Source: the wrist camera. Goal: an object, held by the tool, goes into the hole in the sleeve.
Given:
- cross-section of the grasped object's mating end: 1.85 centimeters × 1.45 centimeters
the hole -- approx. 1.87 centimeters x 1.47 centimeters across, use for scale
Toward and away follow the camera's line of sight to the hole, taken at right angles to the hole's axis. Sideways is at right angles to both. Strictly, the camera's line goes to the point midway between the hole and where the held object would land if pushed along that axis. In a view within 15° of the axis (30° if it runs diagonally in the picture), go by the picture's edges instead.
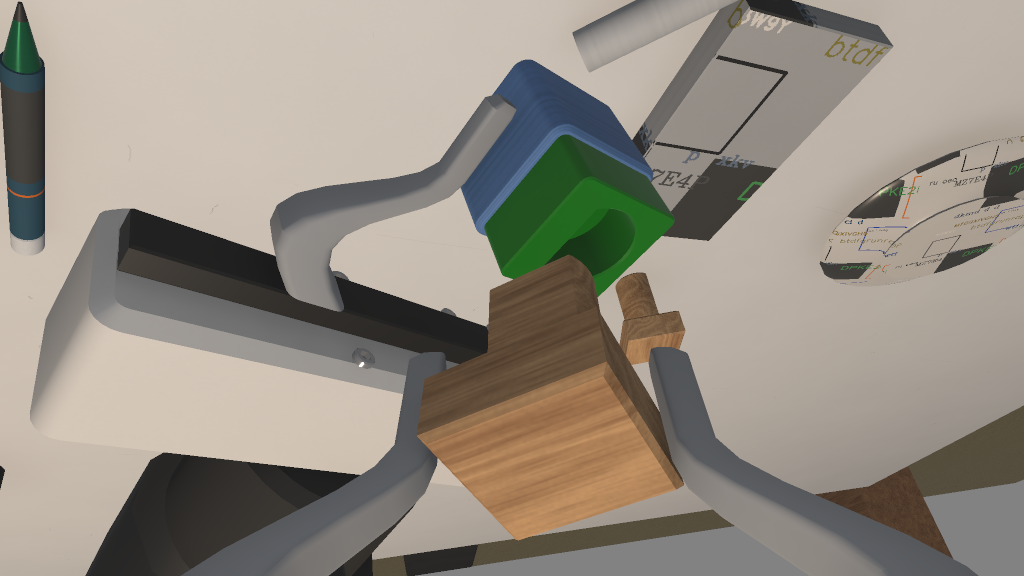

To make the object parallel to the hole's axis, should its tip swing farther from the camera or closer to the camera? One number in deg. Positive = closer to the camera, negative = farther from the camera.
18

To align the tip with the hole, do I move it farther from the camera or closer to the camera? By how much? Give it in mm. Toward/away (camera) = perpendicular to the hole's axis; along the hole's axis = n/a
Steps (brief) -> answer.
Tip at [542, 291], hole at [590, 247]
Gap along the axis ≈ 9.2 mm
Pushed straight in, it lands at [526, 254]
Its miss has a component of 21.3 px closer to the camera
Scale that way ≈ 3.4 px/mm
Offset = 21.3 / 3.4 = 6.3 mm
Answer: 6.3 mm farther

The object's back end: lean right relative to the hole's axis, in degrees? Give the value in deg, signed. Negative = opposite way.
-10

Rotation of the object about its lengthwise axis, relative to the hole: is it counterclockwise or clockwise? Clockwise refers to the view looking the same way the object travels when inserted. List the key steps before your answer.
Across its tip, its midline runs from [501, 309] to [585, 272]
Matched to the hole, that would run from [514, 320] to [572, 259]
So it's rolled about 25° clockwise
Answer: clockwise
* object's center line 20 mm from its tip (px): [548, 370]
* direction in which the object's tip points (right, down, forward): [-0.01, -0.59, 0.80]
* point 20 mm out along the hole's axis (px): [632, 328]
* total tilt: 21 deg
